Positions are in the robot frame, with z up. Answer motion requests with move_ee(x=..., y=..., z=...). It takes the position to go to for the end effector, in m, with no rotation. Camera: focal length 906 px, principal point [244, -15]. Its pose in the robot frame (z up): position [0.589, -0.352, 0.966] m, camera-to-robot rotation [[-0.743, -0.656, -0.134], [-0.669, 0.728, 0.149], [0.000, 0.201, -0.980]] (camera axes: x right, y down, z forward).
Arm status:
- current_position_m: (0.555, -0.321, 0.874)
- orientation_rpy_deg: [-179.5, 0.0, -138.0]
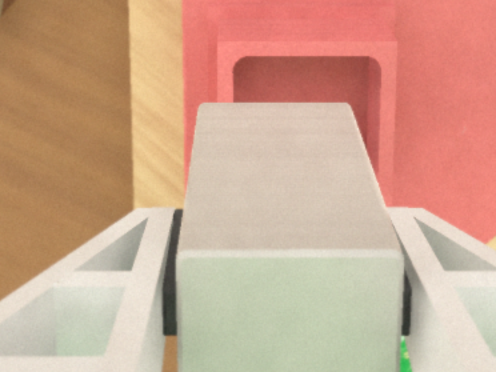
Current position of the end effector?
(0.555, -0.321, 0.874)
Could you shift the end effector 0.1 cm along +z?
move_ee(x=0.555, y=-0.321, z=0.875)
